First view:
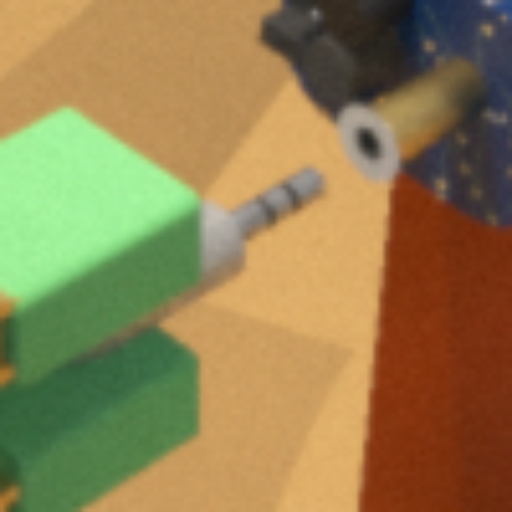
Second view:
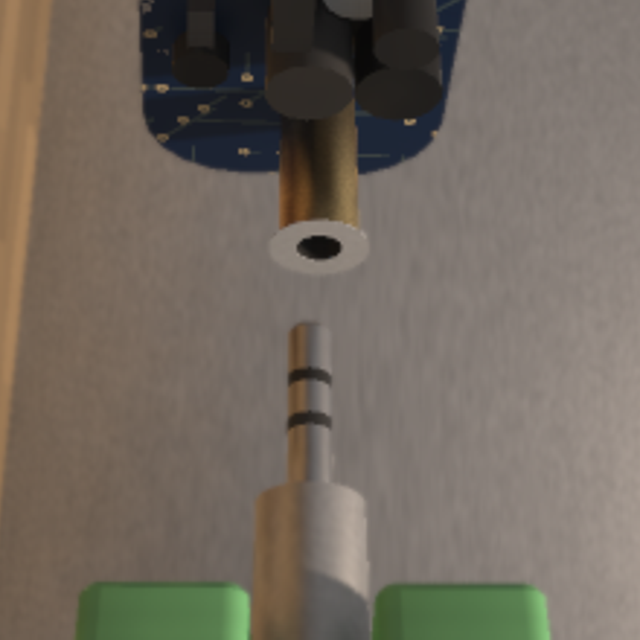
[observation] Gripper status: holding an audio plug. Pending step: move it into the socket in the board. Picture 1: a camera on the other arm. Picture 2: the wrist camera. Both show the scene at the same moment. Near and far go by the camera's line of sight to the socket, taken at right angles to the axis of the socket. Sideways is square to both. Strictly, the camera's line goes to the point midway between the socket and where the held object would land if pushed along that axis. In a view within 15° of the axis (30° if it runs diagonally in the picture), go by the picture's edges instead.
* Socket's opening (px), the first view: (368, 144)
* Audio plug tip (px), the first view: (317, 180)
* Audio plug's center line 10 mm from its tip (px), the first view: (247, 221)
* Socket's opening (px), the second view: (319, 247)
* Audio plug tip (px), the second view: (309, 328)
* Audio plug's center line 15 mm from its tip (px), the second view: (310, 518)
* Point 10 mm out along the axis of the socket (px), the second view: (320, 358)
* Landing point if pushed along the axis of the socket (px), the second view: (308, 247)
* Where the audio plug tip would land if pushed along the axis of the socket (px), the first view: (367, 150)

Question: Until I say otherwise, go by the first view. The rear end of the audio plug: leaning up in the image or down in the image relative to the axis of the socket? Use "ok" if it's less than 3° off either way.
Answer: ok
